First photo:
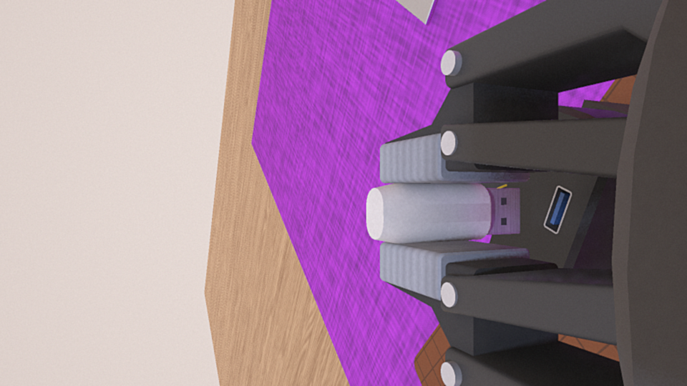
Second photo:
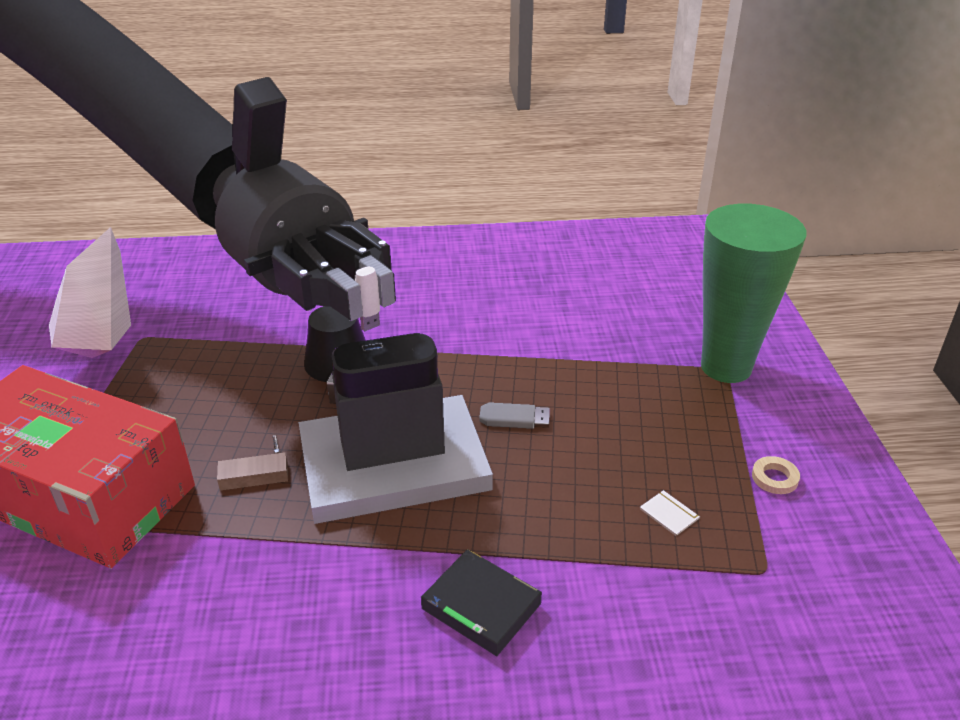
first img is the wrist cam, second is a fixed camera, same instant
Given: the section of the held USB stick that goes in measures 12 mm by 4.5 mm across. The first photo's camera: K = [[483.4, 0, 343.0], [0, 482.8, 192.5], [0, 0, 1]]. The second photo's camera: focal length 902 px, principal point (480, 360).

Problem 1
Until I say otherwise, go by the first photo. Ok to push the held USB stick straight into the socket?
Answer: Not yet. Twist the held USB stick 24° clockwise, as seen from its tail end. Then guide it straight in.

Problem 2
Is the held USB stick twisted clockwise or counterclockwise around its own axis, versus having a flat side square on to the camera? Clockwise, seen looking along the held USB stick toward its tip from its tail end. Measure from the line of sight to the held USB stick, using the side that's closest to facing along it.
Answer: clockwise

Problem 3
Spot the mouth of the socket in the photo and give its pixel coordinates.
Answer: (557, 209)

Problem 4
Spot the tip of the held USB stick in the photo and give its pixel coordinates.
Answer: (514, 210)

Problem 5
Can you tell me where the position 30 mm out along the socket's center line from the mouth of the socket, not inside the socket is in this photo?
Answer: (471, 211)

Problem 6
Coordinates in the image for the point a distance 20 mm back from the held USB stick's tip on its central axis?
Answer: (453, 212)

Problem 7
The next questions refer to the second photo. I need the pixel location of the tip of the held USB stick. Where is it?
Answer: (370, 327)

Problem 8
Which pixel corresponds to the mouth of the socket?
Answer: (372, 346)

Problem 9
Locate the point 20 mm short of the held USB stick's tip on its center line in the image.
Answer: (368, 301)

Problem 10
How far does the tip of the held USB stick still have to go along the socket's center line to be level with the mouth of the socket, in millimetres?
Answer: 15.8 mm

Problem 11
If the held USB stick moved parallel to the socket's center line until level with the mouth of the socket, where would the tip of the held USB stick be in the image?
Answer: (372, 346)

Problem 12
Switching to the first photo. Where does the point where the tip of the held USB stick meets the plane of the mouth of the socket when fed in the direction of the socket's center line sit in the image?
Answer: (557, 209)
